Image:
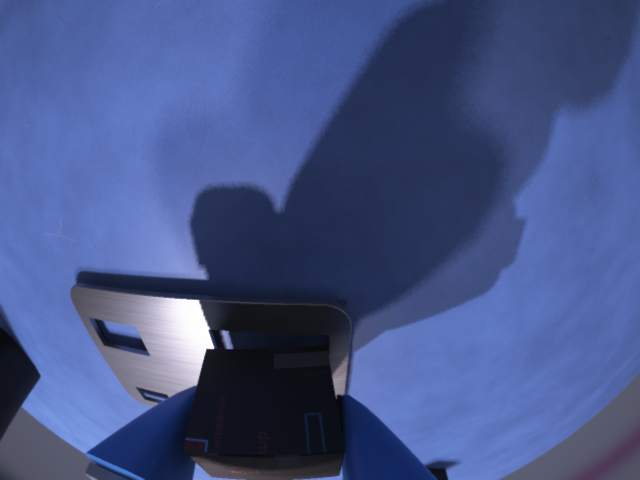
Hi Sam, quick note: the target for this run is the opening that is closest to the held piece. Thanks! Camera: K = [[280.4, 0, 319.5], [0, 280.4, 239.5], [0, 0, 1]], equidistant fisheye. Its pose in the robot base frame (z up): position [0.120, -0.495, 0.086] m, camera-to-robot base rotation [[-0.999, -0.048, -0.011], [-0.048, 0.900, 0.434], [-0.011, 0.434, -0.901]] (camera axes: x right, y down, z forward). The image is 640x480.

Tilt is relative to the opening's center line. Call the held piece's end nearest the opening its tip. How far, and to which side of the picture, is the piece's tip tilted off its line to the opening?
6° to the left
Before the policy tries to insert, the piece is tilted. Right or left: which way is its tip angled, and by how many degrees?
Left, 6 degrees
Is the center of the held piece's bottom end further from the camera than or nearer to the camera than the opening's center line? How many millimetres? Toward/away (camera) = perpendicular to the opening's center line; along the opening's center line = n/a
5 mm further
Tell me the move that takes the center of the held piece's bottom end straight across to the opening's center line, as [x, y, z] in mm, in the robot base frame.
[-0.3, -4.6, 0.0]
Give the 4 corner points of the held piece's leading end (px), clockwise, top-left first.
(208, 348), (325, 345), (324, 383), (223, 386)
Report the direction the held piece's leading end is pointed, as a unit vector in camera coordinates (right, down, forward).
[-0.10, -0.43, 0.89]
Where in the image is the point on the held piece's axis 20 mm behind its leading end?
(268, 407)
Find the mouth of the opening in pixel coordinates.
(270, 357)
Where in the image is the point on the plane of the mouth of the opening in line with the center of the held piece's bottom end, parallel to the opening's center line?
(270, 364)
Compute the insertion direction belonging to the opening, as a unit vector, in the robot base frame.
[0.00, 0.00, -1.00]
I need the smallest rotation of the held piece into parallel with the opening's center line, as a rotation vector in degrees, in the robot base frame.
[0, 7, 0]
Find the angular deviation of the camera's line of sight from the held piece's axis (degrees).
52
